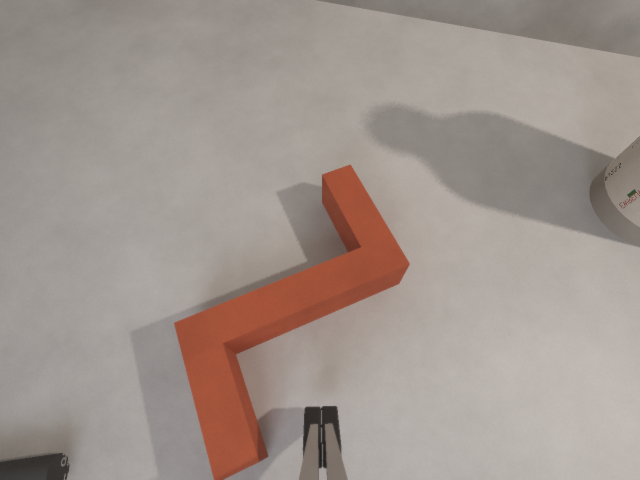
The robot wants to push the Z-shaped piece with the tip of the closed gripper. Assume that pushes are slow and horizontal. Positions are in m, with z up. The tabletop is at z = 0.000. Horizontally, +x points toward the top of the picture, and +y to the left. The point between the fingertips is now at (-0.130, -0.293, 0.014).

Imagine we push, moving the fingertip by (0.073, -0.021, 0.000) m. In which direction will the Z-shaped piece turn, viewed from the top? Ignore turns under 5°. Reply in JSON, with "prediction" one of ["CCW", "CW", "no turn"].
{"prediction": "CCW"}

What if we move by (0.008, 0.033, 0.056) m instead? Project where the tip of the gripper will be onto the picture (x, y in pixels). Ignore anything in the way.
(225, 386)

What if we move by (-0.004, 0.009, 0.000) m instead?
(302, 424)
